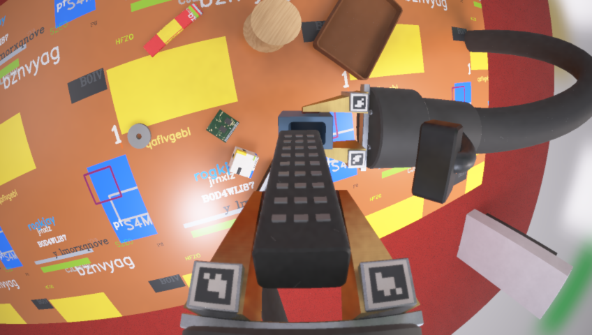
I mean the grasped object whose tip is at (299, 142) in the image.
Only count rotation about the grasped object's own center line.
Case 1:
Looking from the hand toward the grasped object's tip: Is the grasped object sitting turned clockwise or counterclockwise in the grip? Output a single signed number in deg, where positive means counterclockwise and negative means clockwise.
0
